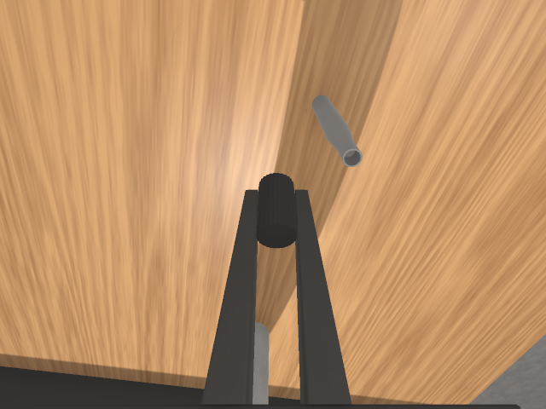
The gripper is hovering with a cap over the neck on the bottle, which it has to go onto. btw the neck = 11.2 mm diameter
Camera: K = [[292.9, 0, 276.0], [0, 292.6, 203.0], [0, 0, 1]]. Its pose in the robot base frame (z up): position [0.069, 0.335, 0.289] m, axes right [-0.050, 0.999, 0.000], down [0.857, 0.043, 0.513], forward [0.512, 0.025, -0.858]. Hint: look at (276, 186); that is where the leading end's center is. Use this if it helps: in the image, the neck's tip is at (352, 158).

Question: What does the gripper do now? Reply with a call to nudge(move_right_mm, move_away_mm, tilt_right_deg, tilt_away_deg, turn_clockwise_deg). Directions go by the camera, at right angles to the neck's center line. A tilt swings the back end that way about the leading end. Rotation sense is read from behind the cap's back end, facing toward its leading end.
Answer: nudge(40.1, 14.0, 5, -15, 0)
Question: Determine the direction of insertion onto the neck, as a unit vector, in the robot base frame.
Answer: [0.00, 0.00, -1.00]
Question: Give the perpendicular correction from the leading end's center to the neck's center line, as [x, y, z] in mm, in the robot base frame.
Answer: [-1.8, 42.5, 0.0]
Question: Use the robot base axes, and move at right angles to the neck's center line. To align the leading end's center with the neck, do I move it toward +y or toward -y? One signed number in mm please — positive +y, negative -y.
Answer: 42.5
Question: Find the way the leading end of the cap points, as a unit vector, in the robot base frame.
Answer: [-0.27, -0.02, -0.96]
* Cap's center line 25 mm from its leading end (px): (276, 229)
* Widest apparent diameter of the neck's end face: 21 px
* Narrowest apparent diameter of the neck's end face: 18 px
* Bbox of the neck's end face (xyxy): [342, 148, 362, 167]
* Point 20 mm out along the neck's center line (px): (361, 173)
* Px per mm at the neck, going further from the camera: 1.6
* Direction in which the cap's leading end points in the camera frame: [0.00, -0.73, 0.68]
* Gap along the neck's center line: 34.4 mm
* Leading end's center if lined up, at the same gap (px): (369, 186)
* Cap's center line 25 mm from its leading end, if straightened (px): (276, 216)
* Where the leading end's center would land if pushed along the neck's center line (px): (276, 157)
